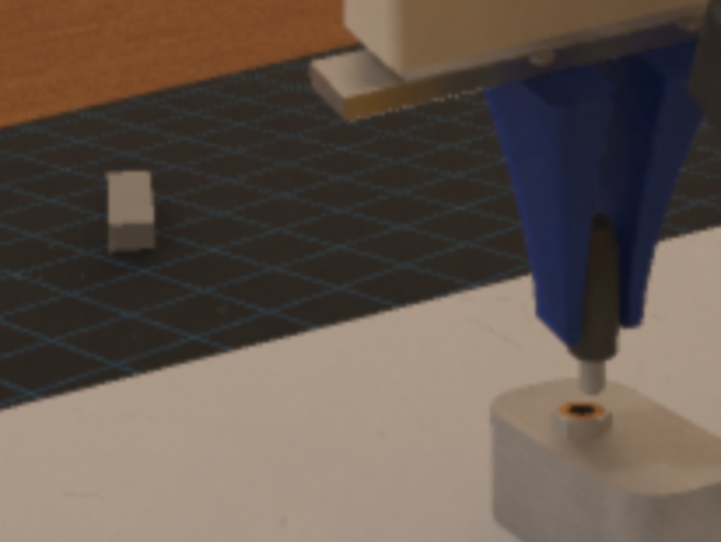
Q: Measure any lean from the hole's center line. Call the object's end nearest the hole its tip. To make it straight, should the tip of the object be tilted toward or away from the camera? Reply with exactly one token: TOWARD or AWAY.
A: TOWARD
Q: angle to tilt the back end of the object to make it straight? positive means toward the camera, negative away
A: -13°
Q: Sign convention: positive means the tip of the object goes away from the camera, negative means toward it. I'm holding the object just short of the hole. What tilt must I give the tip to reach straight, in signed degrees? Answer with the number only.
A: -13
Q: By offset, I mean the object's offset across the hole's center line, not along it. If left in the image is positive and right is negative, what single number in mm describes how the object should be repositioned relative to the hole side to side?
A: +2.3 mm
